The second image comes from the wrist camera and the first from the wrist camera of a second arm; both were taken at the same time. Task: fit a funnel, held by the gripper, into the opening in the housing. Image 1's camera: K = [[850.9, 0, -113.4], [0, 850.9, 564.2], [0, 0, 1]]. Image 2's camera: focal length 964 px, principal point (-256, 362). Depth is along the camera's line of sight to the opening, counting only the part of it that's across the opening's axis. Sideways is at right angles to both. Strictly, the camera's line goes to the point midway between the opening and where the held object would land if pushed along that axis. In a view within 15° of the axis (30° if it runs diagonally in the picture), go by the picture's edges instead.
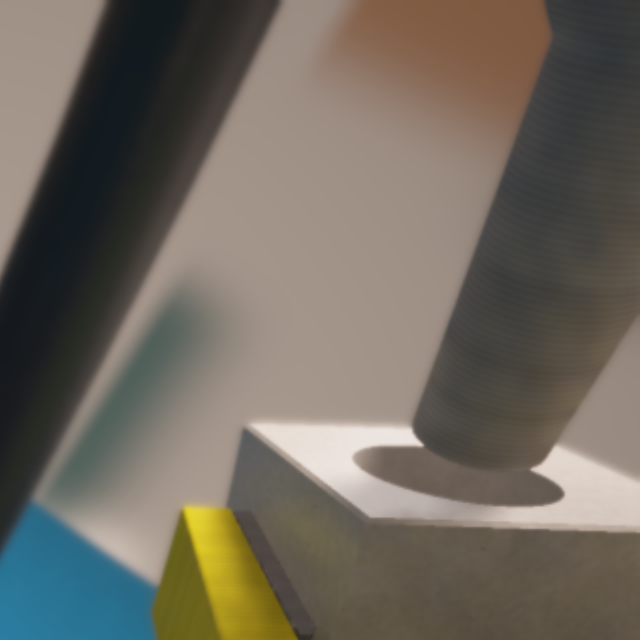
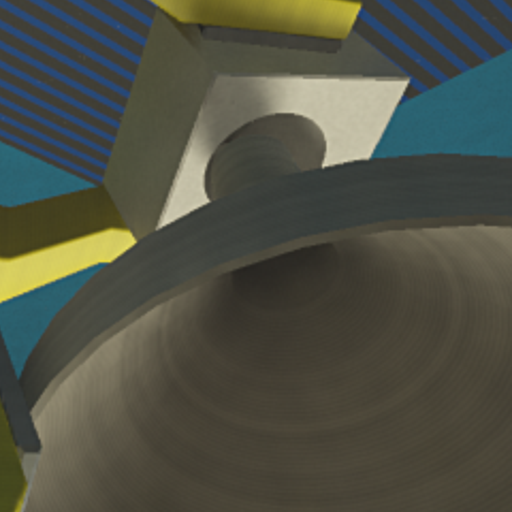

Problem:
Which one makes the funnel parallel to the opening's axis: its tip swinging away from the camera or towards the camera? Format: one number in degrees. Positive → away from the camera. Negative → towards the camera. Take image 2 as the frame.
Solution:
-15

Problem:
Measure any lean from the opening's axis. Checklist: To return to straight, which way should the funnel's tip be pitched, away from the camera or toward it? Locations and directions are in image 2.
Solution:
The tip should be pitched 15° toward the camera.

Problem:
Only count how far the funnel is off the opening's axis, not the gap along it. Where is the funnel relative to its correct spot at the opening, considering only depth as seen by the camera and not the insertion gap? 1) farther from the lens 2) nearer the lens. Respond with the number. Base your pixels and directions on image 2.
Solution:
2

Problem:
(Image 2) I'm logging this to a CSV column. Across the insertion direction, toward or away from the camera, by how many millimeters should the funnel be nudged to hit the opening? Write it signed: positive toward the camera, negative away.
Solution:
-5.2

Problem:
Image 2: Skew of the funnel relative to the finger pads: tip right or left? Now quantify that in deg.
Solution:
right, 16°
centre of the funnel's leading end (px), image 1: (478, 436)
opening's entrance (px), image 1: (453, 473)
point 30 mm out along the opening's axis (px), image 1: (573, 113)
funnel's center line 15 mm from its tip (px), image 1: (561, 268)
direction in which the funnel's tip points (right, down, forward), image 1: [0.05, 0.74, 0.67]
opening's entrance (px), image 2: (264, 166)
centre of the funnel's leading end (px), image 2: (250, 168)
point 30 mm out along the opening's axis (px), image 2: (363, 286)
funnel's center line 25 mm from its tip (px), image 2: (278, 251)
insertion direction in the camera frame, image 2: [-0.01, -0.66, 0.75]
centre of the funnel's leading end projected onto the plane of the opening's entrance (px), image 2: (237, 151)
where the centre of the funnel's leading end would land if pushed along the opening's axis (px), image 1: (459, 490)

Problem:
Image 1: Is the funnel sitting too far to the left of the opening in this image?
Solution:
No

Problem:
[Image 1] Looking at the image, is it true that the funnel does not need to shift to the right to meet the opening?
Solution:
Yes
